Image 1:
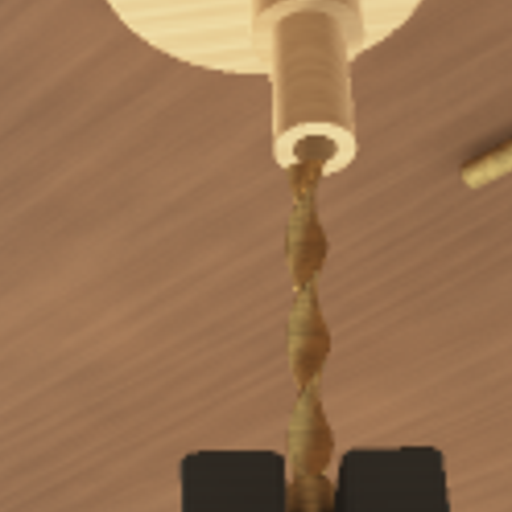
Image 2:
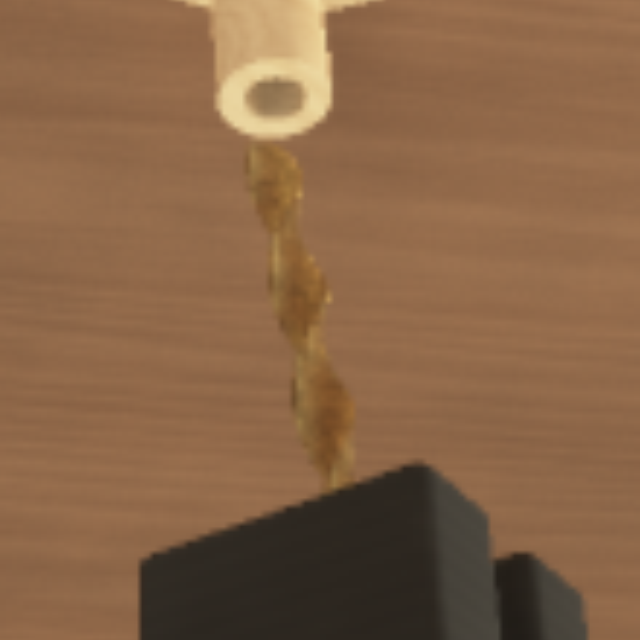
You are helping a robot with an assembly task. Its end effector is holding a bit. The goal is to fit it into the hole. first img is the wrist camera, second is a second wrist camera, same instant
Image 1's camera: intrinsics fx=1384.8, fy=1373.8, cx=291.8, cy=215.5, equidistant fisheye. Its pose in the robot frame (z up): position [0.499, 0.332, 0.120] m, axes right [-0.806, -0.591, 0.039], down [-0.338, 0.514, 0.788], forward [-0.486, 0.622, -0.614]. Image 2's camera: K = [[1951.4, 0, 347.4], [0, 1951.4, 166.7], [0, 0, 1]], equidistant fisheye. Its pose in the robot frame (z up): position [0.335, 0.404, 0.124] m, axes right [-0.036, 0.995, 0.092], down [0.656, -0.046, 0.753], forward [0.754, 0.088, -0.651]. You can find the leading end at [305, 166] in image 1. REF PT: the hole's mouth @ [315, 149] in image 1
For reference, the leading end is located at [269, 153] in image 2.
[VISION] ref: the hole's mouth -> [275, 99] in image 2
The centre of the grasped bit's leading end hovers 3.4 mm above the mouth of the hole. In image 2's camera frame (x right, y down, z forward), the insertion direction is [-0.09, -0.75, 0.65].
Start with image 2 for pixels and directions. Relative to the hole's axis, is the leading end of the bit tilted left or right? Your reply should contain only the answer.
left
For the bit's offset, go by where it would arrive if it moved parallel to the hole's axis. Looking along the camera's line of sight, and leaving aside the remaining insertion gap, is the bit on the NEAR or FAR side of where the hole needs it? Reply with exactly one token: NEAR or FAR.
FAR
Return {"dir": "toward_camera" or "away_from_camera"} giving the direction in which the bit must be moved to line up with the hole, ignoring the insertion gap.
{"dir": "toward_camera"}
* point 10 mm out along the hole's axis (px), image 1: [320, 230]
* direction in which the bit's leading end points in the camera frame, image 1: [-0.01, -0.84, 0.54]
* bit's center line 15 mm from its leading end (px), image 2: [305, 322]
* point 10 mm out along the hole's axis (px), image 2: [285, 209]
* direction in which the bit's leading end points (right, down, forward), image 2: [-0.18, -0.73, 0.66]
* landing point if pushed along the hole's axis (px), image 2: [266, 117]
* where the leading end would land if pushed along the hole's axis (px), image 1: [303, 139]
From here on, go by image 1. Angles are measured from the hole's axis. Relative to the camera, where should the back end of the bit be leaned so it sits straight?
Toward the camera
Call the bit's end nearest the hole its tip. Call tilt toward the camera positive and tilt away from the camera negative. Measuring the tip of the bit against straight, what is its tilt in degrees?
+5°
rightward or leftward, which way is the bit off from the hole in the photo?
leftward
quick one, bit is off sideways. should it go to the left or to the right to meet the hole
to the right
